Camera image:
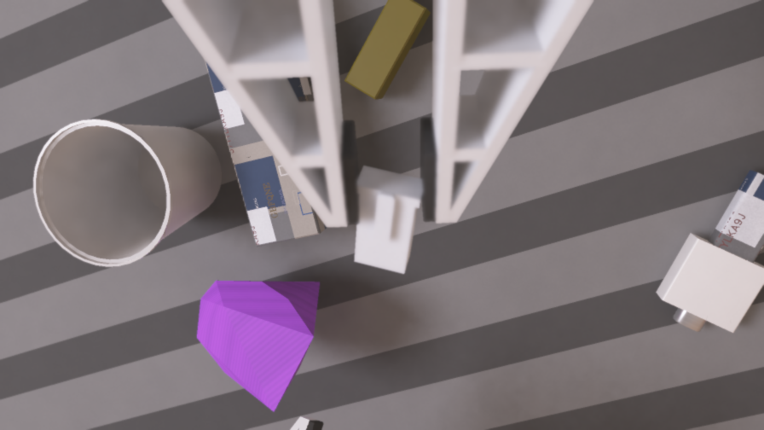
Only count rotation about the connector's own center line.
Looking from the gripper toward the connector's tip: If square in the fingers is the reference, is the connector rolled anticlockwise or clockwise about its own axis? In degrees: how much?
15° clockwise
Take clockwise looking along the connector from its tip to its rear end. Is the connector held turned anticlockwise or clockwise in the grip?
Anticlockwise
